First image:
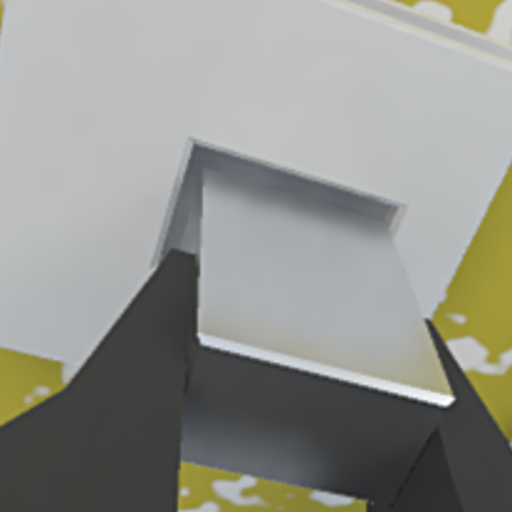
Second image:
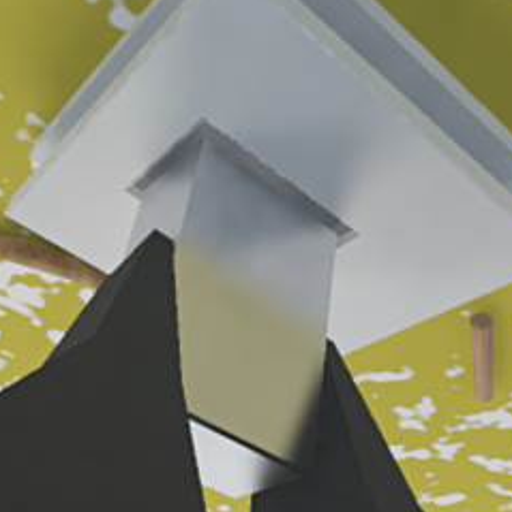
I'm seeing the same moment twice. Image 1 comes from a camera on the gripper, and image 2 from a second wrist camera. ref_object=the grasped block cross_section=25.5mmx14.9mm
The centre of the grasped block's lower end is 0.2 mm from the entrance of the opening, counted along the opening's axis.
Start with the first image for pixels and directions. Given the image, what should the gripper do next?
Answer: It's lined up and straight, so slide it straight in.
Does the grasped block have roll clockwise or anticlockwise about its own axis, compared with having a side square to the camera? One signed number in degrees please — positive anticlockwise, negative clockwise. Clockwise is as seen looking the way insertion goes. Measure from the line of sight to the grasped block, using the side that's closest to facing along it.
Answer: -26
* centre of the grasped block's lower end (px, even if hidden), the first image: [279, 243]
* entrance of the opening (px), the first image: [277, 238]
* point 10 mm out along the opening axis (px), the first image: [281, 274]
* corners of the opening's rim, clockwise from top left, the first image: [193, 145], [399, 210], [350, 320], [157, 267]
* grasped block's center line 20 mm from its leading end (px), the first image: [289, 322]
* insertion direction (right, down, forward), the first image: [-0.07, -0.56, 0.82]
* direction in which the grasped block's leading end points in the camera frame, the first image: [-0.07, -0.56, 0.82]
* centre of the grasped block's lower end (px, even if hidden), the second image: [241, 210]
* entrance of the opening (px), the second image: [242, 212]
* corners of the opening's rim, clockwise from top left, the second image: [131, 190], [204, 124], [352, 234], [272, 281]
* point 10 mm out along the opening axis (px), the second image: [232, 263]
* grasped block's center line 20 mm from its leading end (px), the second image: [219, 319]
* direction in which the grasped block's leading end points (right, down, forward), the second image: [0.16, -0.83, 0.53]
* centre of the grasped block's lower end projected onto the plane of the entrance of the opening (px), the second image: [241, 209]
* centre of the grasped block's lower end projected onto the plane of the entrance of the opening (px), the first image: [279, 242]
